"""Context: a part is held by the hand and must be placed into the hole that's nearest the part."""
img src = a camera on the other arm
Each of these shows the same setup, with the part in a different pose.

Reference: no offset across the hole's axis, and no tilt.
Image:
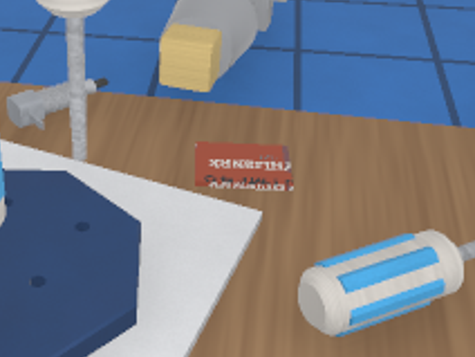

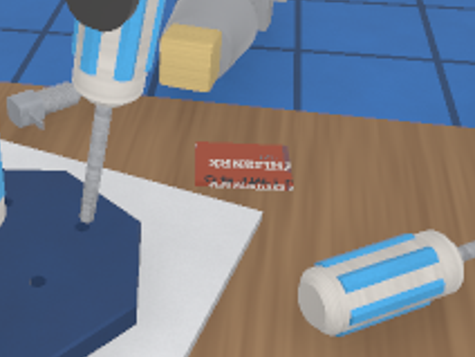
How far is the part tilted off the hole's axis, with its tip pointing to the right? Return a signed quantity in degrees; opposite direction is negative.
-8
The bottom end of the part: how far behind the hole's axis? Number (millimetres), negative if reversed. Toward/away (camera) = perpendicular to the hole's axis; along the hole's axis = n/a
-0.7
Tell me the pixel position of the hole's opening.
(82, 226)
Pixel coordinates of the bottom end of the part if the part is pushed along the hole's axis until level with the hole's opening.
(86, 228)

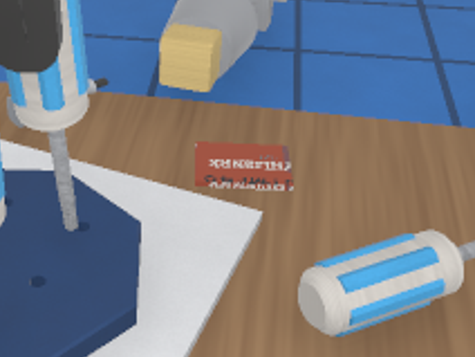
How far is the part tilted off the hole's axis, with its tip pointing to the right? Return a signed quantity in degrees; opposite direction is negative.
+4
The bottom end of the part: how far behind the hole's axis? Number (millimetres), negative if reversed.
-0.9
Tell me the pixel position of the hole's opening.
(82, 226)
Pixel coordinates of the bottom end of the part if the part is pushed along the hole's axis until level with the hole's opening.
(71, 229)

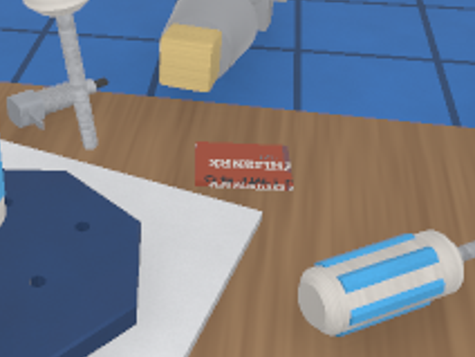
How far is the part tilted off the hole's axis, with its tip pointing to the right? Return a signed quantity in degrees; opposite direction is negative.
+8
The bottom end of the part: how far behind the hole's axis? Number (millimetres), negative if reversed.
+6.5
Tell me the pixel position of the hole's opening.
(82, 226)
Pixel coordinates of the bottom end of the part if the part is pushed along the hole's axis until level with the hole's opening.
(92, 212)

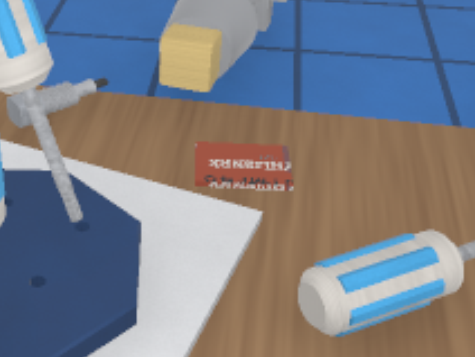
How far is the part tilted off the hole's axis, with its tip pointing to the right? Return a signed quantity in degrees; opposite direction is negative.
+17
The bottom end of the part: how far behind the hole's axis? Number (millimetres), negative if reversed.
+2.7
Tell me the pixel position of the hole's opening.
(82, 226)
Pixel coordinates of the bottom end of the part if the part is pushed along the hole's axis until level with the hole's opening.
(77, 221)
